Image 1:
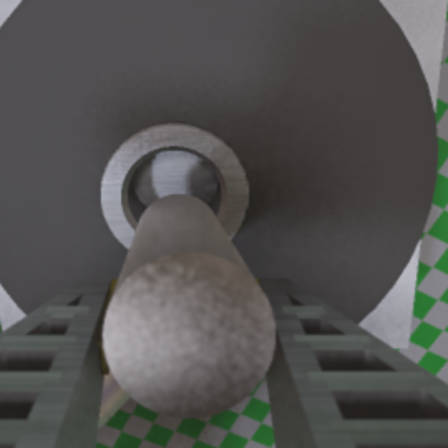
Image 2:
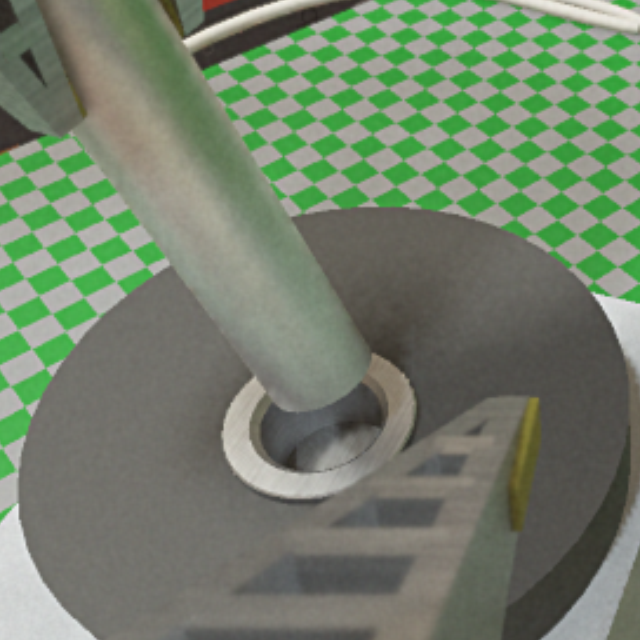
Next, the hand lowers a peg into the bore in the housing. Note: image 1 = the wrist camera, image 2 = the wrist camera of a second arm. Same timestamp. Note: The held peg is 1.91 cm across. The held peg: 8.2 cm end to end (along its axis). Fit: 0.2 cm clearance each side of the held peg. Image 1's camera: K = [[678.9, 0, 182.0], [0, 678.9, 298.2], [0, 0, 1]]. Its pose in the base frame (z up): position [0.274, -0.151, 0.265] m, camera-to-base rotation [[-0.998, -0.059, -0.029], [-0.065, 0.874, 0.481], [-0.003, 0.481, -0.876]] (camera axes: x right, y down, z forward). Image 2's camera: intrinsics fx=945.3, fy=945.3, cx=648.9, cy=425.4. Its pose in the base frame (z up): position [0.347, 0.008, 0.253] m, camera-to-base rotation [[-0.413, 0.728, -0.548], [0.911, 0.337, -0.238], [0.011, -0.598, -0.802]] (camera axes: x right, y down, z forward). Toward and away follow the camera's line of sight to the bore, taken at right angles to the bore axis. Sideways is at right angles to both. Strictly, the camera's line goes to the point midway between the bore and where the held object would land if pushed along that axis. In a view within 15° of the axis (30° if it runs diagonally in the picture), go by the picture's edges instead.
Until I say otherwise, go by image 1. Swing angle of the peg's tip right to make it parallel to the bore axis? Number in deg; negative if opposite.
+1
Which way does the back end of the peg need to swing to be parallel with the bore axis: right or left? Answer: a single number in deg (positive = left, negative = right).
+1
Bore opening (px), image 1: [174, 199]
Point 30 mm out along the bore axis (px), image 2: [270, 307]
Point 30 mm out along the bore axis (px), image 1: [172, 250]
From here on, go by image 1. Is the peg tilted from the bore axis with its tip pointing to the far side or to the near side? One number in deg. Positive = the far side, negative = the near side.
+16
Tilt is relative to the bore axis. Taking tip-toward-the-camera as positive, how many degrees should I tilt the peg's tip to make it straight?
16 degrees
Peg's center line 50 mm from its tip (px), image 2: [153, 124]
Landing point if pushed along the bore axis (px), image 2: [340, 418]
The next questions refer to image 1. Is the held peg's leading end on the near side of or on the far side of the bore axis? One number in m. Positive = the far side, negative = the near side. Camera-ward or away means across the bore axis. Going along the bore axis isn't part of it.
+0.0039
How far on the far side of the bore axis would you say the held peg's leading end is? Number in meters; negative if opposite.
+0.0039
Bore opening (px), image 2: [319, 417]
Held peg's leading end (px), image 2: [321, 373]
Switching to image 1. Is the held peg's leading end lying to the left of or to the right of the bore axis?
Right
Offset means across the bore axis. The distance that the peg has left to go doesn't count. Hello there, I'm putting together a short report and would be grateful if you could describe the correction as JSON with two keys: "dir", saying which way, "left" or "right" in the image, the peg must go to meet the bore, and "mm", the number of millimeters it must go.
{"dir": "left", "mm": 1.3}
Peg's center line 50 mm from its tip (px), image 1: [183, 279]
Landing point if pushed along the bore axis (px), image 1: [179, 214]
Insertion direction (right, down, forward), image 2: [-0.01, 0.60, 0.80]
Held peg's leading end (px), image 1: [178, 235]
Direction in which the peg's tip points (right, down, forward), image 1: [-0.02, -0.23, 0.97]
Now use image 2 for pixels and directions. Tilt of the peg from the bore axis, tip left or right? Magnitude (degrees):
Right, 9 degrees
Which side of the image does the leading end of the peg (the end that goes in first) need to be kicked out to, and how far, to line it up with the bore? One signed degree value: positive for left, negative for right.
9°
